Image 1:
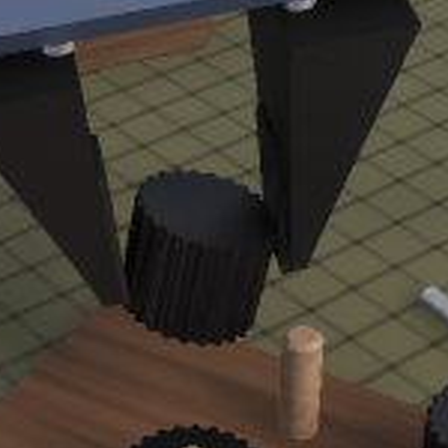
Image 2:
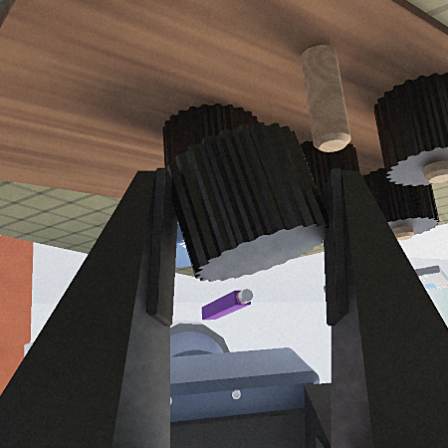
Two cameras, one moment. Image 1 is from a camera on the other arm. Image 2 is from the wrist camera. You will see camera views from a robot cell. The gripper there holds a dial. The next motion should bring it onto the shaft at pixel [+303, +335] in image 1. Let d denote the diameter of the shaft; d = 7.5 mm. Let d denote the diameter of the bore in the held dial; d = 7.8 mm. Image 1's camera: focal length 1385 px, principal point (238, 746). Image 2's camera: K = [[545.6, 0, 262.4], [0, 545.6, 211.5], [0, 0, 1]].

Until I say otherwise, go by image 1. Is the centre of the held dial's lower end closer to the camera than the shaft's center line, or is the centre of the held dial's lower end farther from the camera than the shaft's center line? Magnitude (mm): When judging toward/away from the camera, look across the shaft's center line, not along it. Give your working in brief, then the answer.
Image 1: leading end at (187, 304), shaft at (303, 335)
Image 2: leading end at (232, 160), shaft at (332, 146)
Let g be the gap along the axis, d the offset away from image 1's camera, and s the offset to the right in image 1
s ≈ -21.0 mm
In image 1 it looks 4.4 mm out along the axis: 0.81 g + 0.58 d + 0.03 s = 4.4
In image 2 it looks -0.6 mm out along the axis: 0.91 g - 0.38 d + 0.15 s = -0.6
Solving: g = 4.1 mm, d = 3.0 mm
Answer: Farther, 3.0 mm
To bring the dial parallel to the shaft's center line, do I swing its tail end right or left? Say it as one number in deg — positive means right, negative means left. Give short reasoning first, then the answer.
Leading end at (187, 304)
10 mm back along its center line: (198, 254)
If it were straight, that would be at (185, 254)
The difference has a component of 12.4 px right
At about 5.74 px/mm, that's 12.4 / 5.74 = 2.2 mm
Its tail end leans asin(2.2 / 10) = 13° that way, so its leading end points left
Answer: -13
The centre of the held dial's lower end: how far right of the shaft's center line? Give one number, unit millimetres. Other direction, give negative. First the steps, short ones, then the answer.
Leading end at (187, 304), shaft at (303, 335)
Gap along the axis ≈ 4.0 mm
Pushed straight on, it lands at (187, 323)
Its miss has a component of 115.7 px left
Scale that way ≈ 5.51 px/mm
Offset = 115.7 / 5.51 = 21.0 mm
Answer: -21.0
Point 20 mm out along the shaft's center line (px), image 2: (348, 243)
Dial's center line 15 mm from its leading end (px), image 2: (258, 235)
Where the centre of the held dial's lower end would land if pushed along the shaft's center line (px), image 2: (230, 140)
